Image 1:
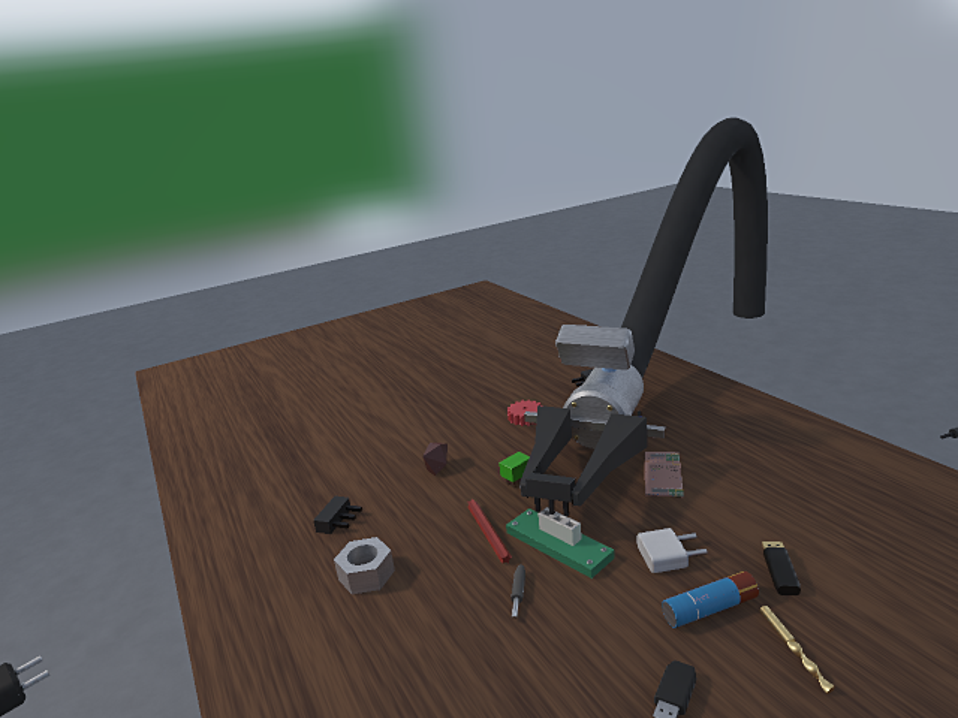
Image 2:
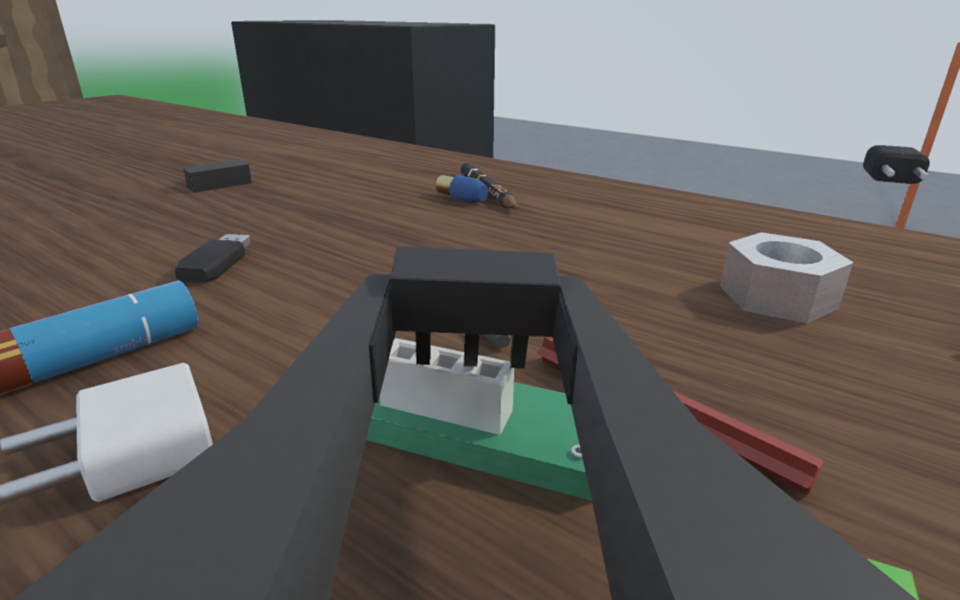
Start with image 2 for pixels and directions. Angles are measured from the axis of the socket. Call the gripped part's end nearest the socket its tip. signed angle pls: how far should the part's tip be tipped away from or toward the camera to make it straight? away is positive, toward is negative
-10°
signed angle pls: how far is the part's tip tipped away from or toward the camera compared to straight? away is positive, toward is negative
+10°
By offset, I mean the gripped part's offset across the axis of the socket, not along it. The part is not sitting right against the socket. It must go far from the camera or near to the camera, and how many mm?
Far from the camera, by 3.0 mm.
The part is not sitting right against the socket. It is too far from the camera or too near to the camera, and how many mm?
Too near to the camera, by 3.0 mm.
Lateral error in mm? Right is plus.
6.6 mm
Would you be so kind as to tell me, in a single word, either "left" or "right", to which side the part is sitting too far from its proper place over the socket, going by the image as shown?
right
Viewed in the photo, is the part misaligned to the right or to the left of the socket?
Right
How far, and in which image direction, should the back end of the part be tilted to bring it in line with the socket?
2° to the left
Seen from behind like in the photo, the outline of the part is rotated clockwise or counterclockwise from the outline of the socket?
counterclockwise
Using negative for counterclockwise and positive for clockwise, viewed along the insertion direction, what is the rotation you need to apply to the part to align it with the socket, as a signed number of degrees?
+21°
